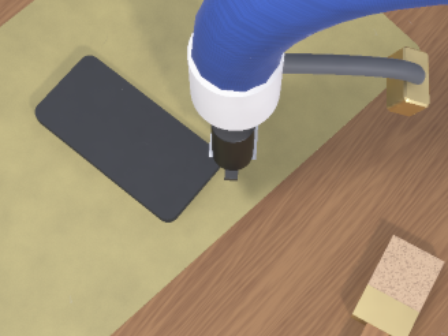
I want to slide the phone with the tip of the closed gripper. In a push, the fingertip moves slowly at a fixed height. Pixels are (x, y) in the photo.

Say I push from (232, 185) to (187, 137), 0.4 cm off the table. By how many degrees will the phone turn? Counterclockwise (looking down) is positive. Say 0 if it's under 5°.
14
